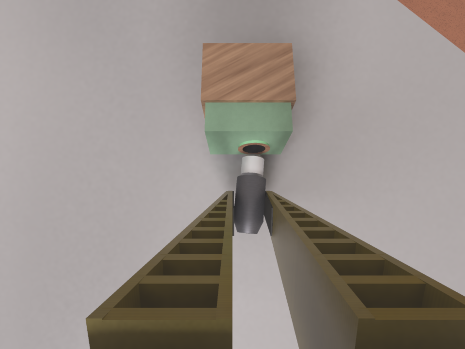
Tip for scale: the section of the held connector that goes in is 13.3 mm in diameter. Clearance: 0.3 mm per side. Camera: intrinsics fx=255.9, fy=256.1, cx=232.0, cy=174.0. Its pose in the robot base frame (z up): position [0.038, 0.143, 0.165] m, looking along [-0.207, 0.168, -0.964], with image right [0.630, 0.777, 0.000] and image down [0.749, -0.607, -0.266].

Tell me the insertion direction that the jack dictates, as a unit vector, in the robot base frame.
[-0.78, 0.63, 0.00]
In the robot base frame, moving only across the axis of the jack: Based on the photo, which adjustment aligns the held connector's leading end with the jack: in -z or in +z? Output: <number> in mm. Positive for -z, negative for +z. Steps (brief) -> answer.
Move right ≈ 0.4 mm, along [0.63, 0.77, 0.09]
Move away from the camera ≈ -2.0 mm, along [0.06, 0.07, -1.00]
z: 0.4 × 0.09 + -2.0 × -1.0 = 2.0 mm
Answer: -2.0
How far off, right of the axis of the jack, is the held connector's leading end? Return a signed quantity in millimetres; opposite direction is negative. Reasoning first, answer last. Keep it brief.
Tip at (253, 156), jack at (253, 149)
Gap along the axis ≈ 3.8 mm
Pushed straight in, it lands at (253, 150)
Its miss has a component of 0.7 px left
Scale that way ≈ 1.66 px/mm
Offset = 0.7 / 1.66 = 0.4 mm
Answer: -0.4
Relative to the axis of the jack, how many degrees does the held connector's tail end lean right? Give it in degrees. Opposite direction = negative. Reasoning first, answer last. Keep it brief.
Tip at (253, 156)
30 mm back along its center line: (249, 205)
If it were straight, that would be at (254, 205)
The difference has a component of 5.1 px left
At about 1.74 px/mm, that's 5.1 / 1.74 = 2.9 mm
Its tail end leans asin(2.9 / 30) = 6° that way, so its tip points right
Answer: -6
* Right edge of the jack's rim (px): (265, 148)
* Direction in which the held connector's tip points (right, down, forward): [0.10, -0.97, 0.24]
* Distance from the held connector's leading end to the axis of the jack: 2.0 mm
